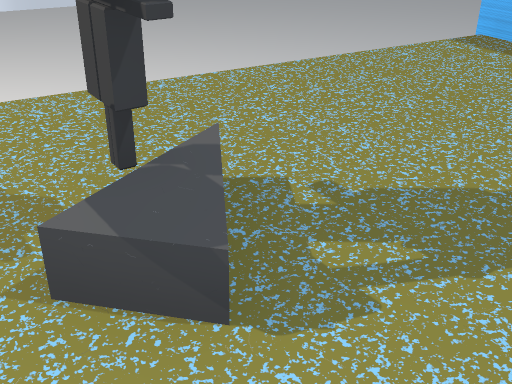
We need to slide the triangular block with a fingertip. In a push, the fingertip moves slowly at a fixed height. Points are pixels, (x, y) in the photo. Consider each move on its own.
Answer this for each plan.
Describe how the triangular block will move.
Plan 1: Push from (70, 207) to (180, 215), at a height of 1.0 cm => It slides, and turns clockwise by about 25° (seen from above).
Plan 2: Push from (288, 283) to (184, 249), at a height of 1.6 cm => It slides, and turns clockwise by about 20° (seen from above).
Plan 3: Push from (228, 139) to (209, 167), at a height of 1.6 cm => It slides along with almost no turn.
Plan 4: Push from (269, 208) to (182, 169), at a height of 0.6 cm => It slides, and turns counterclockwise by about 15° (seen from above).
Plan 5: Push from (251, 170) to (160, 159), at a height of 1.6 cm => It slides, and turns counterclockwise by about 25° (seen from above).
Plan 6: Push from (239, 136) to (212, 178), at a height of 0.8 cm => It slides along with almost no turn.
